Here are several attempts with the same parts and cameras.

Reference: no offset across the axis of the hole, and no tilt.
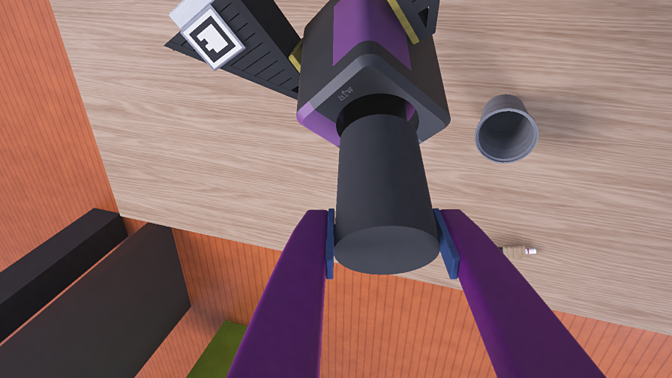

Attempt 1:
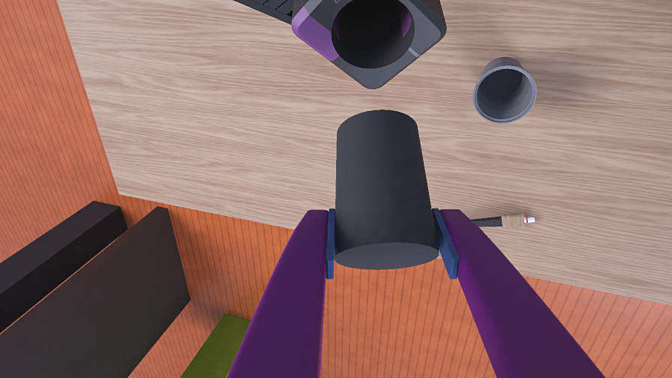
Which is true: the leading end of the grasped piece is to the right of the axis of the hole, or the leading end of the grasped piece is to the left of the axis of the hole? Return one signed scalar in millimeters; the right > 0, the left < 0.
-1

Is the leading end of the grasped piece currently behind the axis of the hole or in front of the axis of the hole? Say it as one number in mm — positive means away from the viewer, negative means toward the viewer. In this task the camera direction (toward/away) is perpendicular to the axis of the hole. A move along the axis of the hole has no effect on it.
11

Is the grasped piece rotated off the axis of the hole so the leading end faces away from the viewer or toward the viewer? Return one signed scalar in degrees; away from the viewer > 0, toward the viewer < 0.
-12
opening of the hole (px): [372, 34]
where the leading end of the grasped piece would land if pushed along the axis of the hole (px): [372, 66]
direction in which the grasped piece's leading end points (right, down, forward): [-0.02, -0.91, 0.41]

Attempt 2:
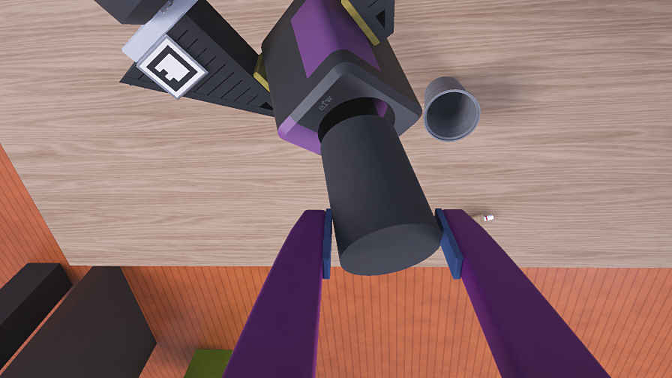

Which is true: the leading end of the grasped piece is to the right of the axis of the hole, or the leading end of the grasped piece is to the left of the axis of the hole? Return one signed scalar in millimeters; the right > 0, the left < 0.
-1

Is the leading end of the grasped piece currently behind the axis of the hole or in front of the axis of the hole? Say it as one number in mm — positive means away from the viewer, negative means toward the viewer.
-4
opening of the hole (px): [356, 128]
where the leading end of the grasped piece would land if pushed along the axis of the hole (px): [350, 120]
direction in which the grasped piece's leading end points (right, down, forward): [-0.19, -0.80, 0.57]

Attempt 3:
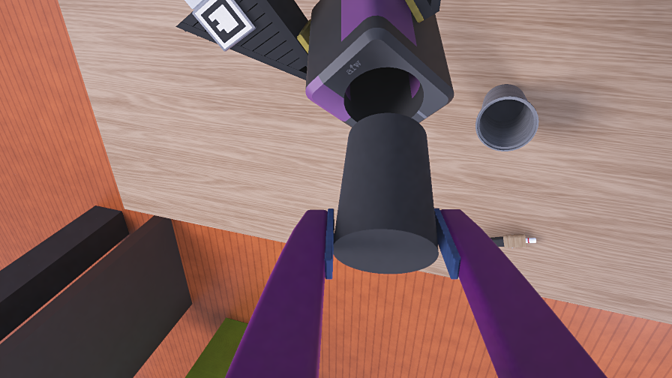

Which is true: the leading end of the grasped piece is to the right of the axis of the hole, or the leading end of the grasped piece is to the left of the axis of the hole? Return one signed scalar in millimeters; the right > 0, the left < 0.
0

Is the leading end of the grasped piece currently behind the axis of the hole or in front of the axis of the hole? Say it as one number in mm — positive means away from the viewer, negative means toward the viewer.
0

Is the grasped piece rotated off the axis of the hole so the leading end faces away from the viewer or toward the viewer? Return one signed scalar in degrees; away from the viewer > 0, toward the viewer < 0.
-2
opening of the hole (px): [383, 100]
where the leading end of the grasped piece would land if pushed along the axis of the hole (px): [383, 100]
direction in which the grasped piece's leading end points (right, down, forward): [0.09, -0.84, 0.54]

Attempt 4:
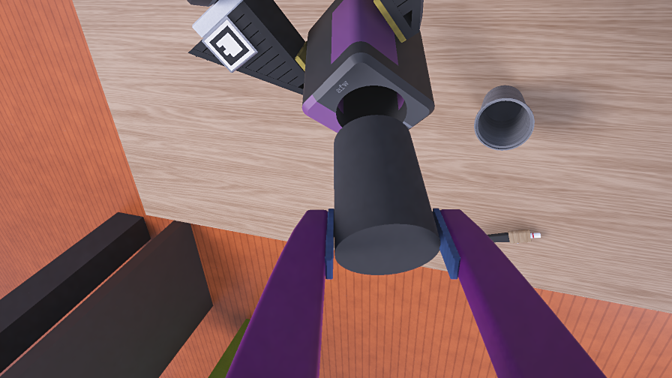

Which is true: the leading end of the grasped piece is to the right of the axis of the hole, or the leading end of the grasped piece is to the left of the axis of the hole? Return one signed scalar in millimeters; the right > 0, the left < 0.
0

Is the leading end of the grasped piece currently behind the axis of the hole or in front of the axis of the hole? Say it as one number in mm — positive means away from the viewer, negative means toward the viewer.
-12

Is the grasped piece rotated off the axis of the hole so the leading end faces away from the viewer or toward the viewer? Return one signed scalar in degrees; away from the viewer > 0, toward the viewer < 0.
1
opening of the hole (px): [371, 113]
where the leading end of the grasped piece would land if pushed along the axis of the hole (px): [368, 86]
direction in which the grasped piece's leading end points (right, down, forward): [-0.05, -0.80, 0.60]

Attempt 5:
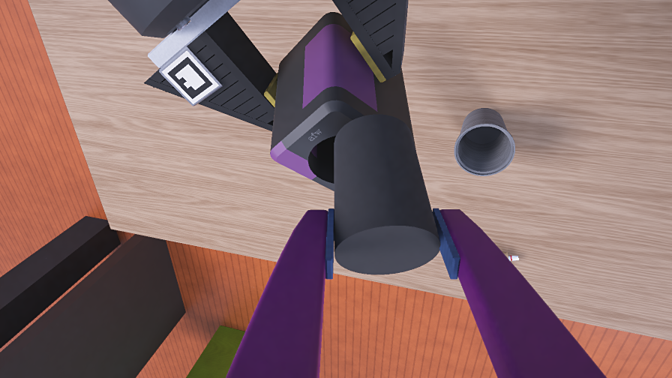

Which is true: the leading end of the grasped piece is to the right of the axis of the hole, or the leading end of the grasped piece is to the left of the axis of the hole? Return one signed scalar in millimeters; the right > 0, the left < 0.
8

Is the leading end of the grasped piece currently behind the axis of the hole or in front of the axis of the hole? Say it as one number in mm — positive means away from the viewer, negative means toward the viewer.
-11
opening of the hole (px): [347, 161]
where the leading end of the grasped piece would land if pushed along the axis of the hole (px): [372, 136]
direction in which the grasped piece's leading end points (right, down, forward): [-0.04, -0.81, 0.58]

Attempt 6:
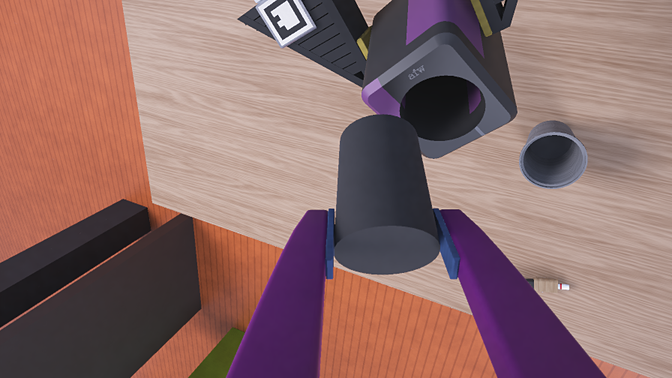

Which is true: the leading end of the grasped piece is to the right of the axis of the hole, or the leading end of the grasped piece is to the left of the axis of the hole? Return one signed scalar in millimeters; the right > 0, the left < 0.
-18

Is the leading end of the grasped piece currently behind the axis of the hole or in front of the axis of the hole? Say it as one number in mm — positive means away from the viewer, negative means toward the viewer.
1

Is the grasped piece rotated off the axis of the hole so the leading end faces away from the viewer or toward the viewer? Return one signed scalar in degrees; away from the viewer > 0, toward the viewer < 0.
-4
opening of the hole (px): [441, 110]
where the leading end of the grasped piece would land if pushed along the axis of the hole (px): [381, 114]
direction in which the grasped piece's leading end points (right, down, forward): [0.01, -0.81, 0.58]

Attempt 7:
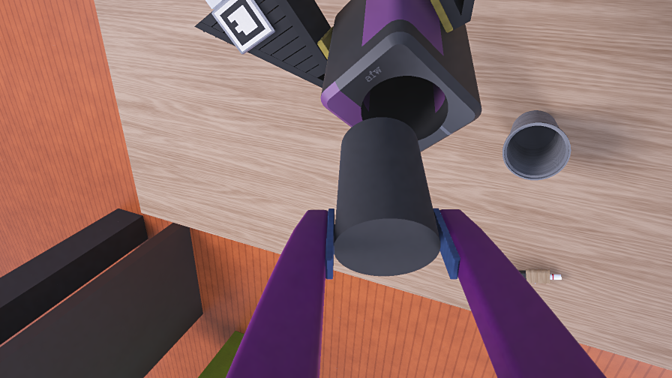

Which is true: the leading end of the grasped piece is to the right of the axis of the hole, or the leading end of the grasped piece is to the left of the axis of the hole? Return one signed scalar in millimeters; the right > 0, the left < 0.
-7

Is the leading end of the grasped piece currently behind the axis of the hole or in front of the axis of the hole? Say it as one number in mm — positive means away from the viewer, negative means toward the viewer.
7

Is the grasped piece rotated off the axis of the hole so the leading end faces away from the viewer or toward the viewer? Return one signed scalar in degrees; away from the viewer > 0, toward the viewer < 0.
2
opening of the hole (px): [403, 111]
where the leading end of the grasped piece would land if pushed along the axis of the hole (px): [379, 131]
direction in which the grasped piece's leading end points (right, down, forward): [0.02, -0.76, 0.65]
